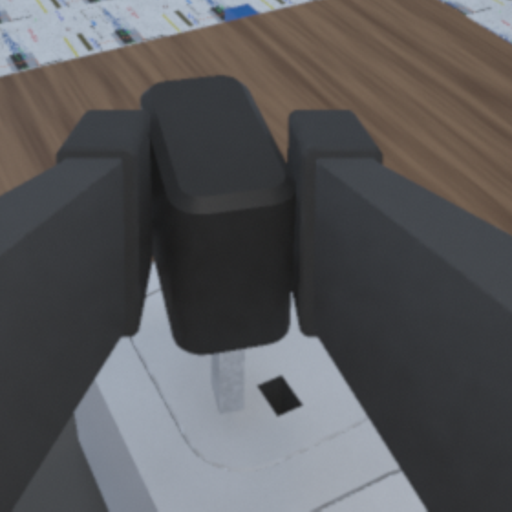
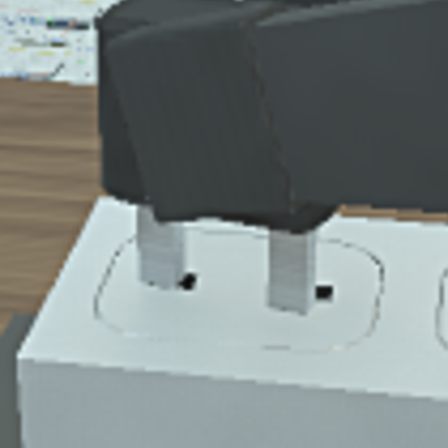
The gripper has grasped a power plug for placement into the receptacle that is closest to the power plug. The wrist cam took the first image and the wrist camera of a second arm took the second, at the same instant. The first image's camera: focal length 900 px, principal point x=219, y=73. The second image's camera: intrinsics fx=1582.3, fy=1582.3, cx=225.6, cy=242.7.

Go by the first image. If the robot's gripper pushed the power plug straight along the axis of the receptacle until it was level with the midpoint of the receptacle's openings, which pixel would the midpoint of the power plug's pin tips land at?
x=213, y=358
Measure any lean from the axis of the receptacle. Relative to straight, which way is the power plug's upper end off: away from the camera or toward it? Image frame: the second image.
Its upper end is off away from the camera.
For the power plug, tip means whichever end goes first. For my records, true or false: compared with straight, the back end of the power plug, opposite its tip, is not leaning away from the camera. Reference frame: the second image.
False
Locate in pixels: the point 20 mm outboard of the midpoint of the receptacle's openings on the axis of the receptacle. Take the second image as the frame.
x=242, y=173
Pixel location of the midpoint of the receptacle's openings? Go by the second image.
x=241, y=286
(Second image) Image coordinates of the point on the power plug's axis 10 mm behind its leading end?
x=225, y=236
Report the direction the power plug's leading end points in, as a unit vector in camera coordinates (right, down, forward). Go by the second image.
[0.00, 0.90, 0.44]
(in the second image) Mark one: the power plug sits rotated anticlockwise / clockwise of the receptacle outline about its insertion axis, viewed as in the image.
clockwise
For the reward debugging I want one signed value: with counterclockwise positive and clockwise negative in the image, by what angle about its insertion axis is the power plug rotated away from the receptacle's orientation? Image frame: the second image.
-14°
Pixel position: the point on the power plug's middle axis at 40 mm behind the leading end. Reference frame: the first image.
x=212, y=160
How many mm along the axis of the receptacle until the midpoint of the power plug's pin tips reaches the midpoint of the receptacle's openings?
2 mm
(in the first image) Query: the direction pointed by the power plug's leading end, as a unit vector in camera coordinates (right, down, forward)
[0.00, 0.88, 0.48]
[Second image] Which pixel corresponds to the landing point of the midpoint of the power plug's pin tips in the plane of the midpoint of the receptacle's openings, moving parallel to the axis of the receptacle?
x=225, y=305
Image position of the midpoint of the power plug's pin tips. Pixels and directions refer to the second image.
x=225, y=294
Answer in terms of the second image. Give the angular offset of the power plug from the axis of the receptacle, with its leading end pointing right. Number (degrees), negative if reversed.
0
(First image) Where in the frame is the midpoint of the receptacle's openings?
x=249, y=351
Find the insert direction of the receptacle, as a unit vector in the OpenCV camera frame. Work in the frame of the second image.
[0.00, 0.88, 0.48]
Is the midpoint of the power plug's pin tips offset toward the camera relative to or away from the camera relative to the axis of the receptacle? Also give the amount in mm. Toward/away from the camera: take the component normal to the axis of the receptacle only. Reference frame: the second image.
toward, 6 mm
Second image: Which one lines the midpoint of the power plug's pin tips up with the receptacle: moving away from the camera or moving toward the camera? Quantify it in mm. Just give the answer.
away, 6 mm
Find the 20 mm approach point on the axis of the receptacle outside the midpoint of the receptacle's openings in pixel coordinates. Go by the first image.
x=247, y=266
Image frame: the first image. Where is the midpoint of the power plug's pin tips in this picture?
x=213, y=350
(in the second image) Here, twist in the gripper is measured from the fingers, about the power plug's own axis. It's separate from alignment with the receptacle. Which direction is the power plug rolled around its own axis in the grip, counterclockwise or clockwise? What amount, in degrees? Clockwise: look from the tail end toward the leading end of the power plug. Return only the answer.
counterclockwise, 13°
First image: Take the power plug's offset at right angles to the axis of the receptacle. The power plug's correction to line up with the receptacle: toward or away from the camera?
Away
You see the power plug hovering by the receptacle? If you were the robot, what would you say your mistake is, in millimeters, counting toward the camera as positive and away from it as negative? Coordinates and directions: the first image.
+1 mm
